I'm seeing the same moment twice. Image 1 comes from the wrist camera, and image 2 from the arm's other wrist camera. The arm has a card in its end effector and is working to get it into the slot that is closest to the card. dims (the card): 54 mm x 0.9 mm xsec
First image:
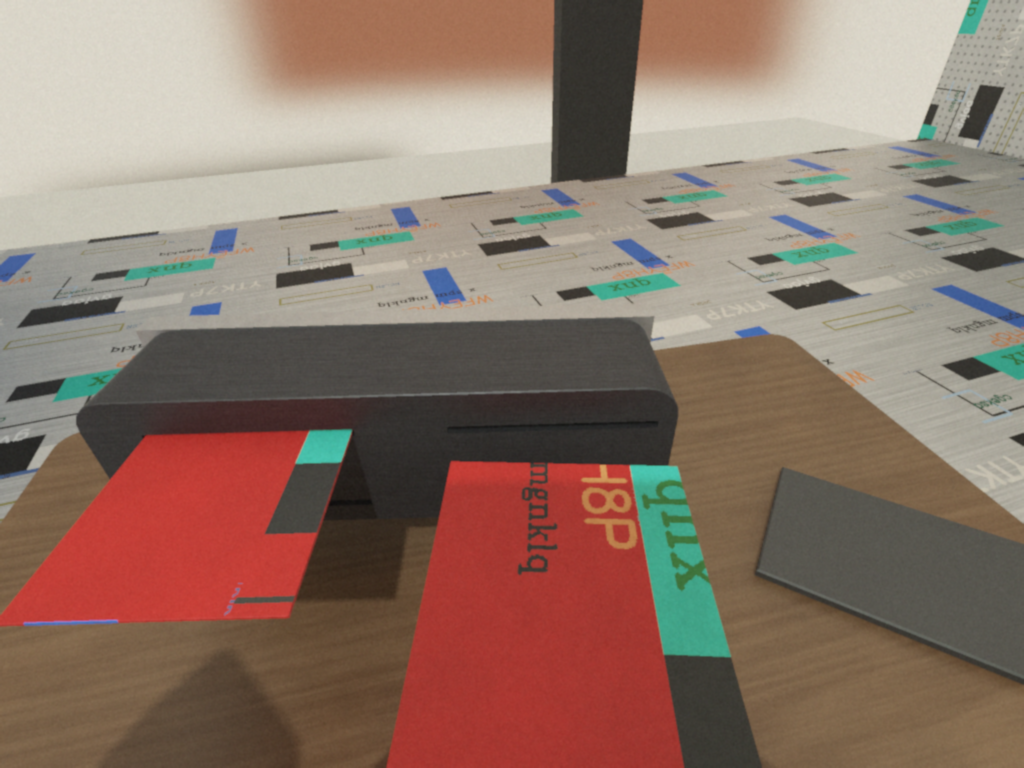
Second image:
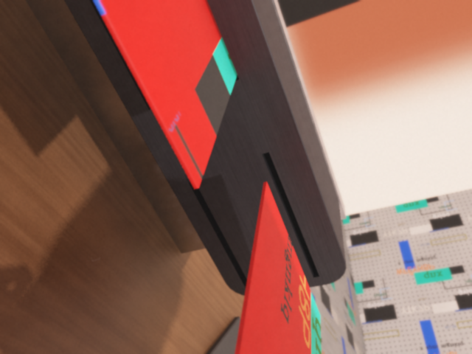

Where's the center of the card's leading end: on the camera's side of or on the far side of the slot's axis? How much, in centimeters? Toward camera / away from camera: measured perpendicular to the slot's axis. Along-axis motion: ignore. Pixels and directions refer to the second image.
far side, 0.1 cm
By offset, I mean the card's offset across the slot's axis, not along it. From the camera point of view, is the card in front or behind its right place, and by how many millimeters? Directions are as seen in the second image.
Behind, 1 mm
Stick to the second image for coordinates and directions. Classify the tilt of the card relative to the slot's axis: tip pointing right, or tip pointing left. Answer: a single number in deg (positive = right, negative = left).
1
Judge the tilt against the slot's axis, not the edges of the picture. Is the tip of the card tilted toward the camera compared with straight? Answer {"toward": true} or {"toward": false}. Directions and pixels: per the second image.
{"toward": false}
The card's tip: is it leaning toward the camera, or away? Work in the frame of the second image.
away
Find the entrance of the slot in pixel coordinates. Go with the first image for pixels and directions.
[552, 427]
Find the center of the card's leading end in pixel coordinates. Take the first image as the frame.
[562, 464]
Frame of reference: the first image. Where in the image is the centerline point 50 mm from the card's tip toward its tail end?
[569, 676]
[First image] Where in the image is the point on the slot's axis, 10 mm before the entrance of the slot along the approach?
[555, 453]
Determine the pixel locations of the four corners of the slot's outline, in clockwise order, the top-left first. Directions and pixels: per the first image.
[447, 426], [658, 420], [657, 427], [447, 433]
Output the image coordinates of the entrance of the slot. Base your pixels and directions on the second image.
[293, 220]
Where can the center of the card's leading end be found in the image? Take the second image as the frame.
[294, 253]
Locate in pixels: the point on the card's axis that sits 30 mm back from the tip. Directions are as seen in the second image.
[291, 333]
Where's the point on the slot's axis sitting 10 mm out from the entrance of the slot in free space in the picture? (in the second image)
[292, 241]
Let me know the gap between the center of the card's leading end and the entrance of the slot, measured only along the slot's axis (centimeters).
1.4 cm
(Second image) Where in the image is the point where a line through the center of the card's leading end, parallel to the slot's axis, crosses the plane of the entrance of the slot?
[295, 223]
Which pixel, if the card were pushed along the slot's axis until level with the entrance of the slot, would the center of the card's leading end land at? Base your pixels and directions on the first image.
[557, 426]
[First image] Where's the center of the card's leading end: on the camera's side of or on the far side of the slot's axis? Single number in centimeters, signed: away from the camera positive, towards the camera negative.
0.0
